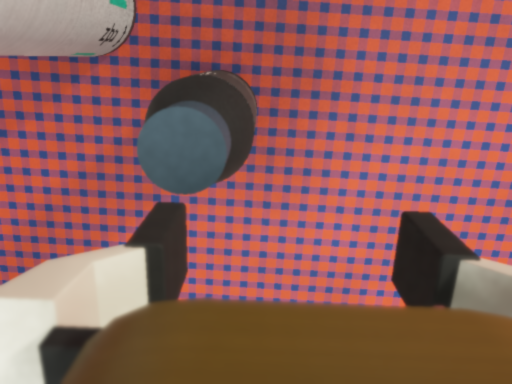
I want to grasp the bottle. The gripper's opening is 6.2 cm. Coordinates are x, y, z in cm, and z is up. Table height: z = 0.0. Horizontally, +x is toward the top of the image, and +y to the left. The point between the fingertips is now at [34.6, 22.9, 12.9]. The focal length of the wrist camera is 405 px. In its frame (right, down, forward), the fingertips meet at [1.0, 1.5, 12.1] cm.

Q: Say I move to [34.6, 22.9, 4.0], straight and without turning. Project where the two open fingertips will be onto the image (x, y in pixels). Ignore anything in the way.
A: [219, 165] and [341, 169]

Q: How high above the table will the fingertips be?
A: 4.0 cm

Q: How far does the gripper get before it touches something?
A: About 1.3 cm

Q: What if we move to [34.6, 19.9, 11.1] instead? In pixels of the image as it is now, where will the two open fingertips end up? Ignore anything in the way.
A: [285, 217] and [468, 224]

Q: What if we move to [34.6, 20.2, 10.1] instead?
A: [275, 207] and [446, 213]

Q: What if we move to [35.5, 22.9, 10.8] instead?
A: [196, 190] and [379, 197]

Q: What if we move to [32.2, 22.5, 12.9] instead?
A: [203, 309] and [399, 317]

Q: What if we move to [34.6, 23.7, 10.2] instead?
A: [178, 207] and [349, 214]

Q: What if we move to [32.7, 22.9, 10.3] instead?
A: [202, 256] and [368, 263]
